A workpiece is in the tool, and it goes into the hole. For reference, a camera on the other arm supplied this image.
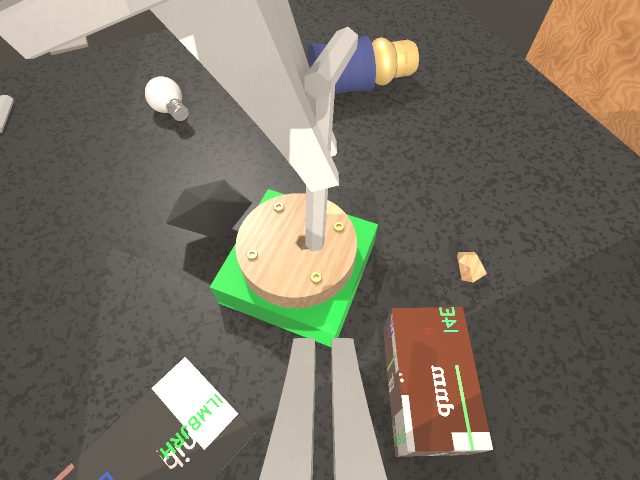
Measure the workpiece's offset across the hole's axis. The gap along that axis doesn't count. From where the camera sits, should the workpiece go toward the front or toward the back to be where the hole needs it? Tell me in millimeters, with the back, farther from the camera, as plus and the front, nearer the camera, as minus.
+13.7 mm
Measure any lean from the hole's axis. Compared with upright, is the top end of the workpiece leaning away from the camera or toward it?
away
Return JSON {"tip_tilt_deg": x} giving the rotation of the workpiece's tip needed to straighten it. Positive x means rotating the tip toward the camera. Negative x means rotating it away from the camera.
{"tip_tilt_deg": -7.9}
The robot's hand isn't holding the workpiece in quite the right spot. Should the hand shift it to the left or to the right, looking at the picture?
It should shift it to the left.
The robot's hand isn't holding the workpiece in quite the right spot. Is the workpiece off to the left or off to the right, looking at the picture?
It's off to the right.
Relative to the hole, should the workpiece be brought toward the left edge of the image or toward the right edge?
It should be brought toward the left edge.
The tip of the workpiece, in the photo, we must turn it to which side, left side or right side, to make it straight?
right
